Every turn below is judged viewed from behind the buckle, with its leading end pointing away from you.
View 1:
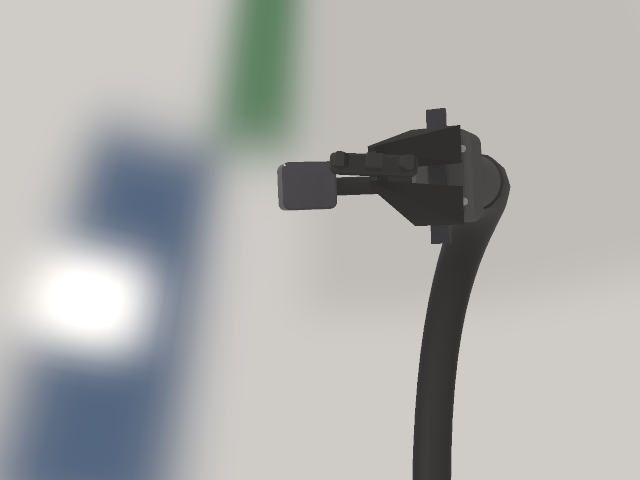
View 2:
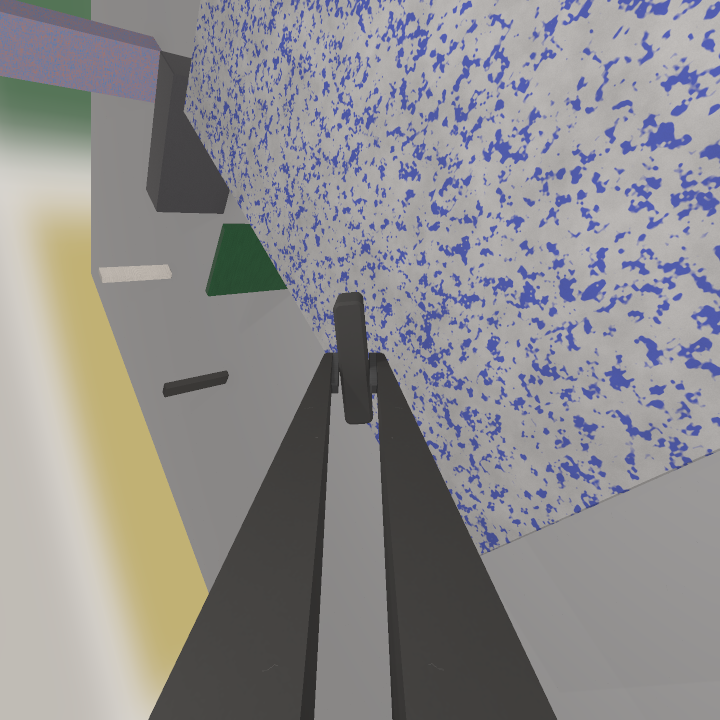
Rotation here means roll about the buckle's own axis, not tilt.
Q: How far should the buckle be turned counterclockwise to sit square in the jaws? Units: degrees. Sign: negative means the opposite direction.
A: -6
